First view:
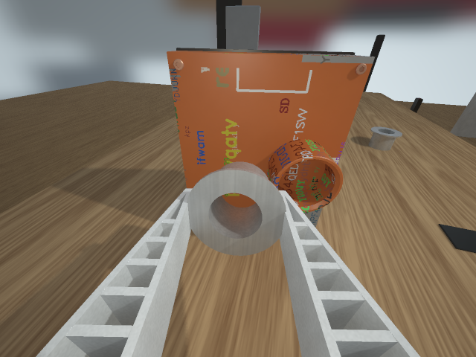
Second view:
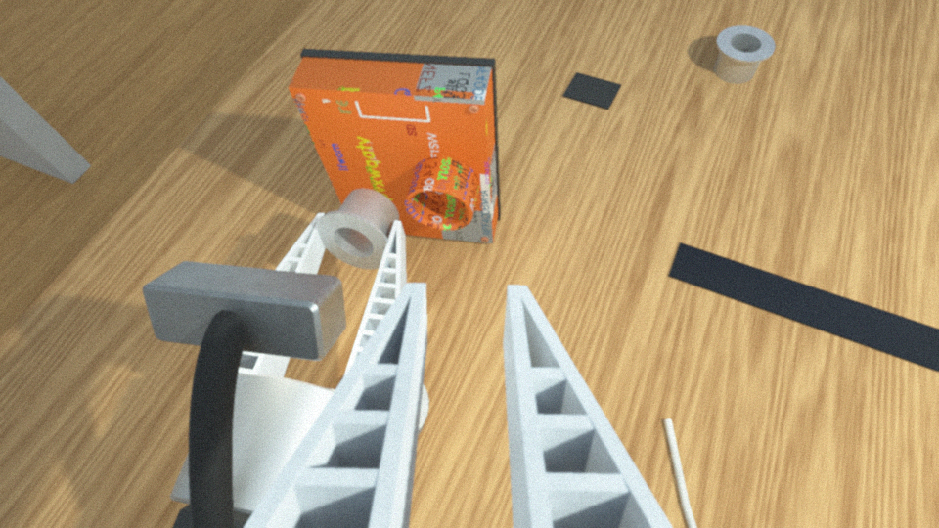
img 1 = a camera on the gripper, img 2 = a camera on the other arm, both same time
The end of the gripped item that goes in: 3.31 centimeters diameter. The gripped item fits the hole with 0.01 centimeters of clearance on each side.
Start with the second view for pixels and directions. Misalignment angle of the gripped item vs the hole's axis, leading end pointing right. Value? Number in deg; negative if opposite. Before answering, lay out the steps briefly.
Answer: Leading end at x=372, y=209
20 mm back along its center line: x=359, y=233
If it were straight, that would be at x=363, y=237
The difference has a component of 5.7 px left
At about 1.79 px/mm, that's 5.7 / 1.79 = 3.2 mm
Its back end leans asin(3.2 / 20) = 9° that way, so its leading end points right
Final answer: 9
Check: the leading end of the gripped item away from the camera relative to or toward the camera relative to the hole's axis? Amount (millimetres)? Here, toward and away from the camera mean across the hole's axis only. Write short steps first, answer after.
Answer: The second view: leading end at x=372, y=209, hole at x=438, y=210
The first view: leading end at x=240, y=189, hole at x=307, y=187
Let g be the gap along the axis, d the offset away from the second view's camera, and s the offset to the right in the second view
s ≈ -37.0 mm
In the second view it looks 8.9 mm out along the axis: 0.82 g + 0.57 d + 0.04 s = 8.9
In the first view it looks -32.7 mm across the axis (right is positive): -0.77 d + 0.63 s = -32.7
Solving: g = 4.2 mm, d = 12.2 mm
Final answer: away, 12.2 mm
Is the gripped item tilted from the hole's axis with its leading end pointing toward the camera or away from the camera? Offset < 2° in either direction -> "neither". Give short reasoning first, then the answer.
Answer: Leading end at x=372, y=209
20 mm back along its center line: x=359, y=233
If it were straight, that would be at x=363, y=237
The difference has a component of 2.2 px toward the camera
At about 0.88 px/mm, that's 2.2 / 0.88 = 2.5 mm
Its back end leans asin(2.5 / 20) = 7° that way, so its leading end points away from the camera
Final answer: away
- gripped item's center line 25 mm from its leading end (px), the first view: x=235, y=214
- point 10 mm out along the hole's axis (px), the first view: x=312, y=198
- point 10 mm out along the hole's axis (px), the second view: x=435, y=224
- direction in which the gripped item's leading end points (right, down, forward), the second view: [0.28, -0.73, 0.62]
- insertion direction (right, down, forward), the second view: [0.17, -0.85, 0.50]
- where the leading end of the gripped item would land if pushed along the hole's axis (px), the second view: x=374, y=204
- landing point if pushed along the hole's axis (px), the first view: x=240, y=185
